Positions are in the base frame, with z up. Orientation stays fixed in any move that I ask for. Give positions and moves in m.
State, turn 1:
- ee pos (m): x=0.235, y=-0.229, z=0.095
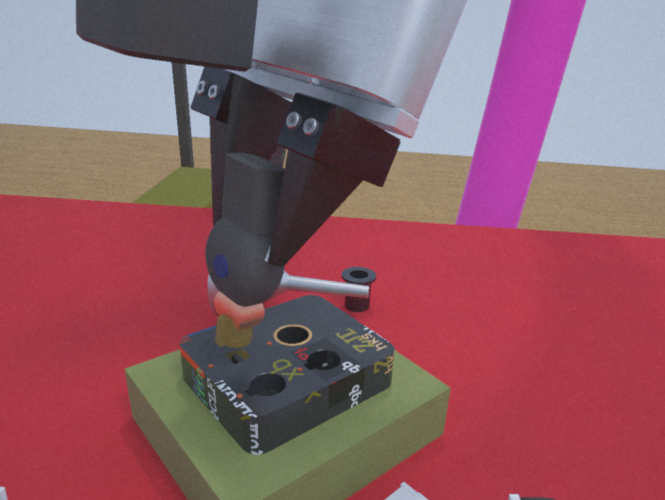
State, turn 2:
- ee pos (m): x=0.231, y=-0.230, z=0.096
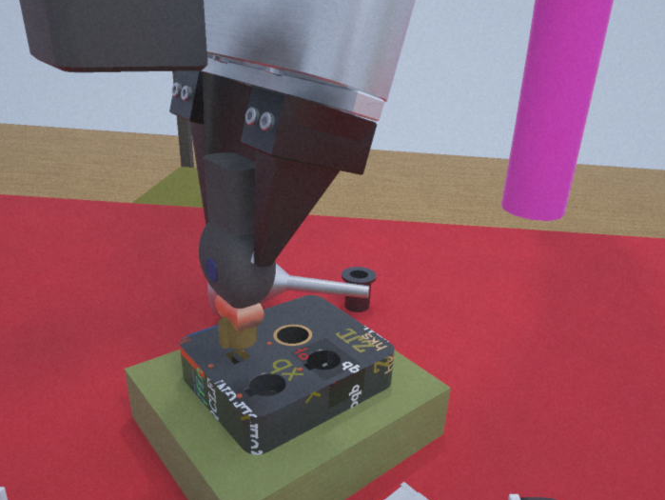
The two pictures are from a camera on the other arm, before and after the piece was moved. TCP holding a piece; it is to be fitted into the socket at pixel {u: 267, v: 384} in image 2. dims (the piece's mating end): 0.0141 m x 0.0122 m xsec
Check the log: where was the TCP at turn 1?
x=0.235, y=-0.229, z=0.095

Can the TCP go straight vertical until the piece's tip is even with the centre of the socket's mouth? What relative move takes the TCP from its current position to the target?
x=0.000, y=0.000, z=-0.012

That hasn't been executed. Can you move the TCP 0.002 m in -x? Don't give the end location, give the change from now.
x=-0.002, y=0.000, z=0.000
